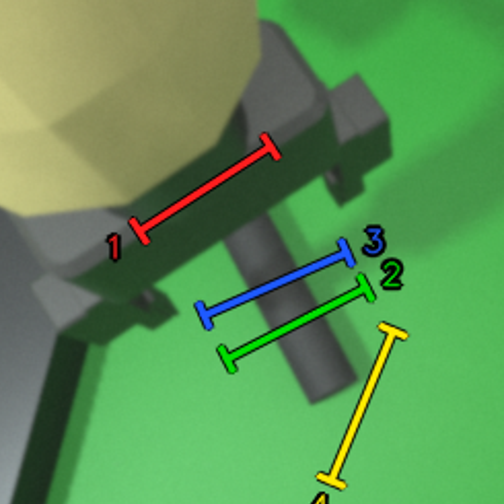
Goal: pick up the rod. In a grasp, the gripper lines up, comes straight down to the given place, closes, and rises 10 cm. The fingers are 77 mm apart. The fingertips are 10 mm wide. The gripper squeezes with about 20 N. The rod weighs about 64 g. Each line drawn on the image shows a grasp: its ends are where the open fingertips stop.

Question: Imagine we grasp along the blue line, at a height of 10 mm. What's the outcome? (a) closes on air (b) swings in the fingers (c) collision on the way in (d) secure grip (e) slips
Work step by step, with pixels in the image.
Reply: Open fingertips: (204, 315) and (346, 252)
Way in: clear.
The fingers overlap it by 17 mm from their tips.
Width at the pads: 27 mm
Once gripped, the pads press on it about 5° from head-on.
Weight: about 64 g
Center of mass: (275, 282), 1 mm horizontally from the middle of where it's gripped
The pads can hold that.
Answer: d
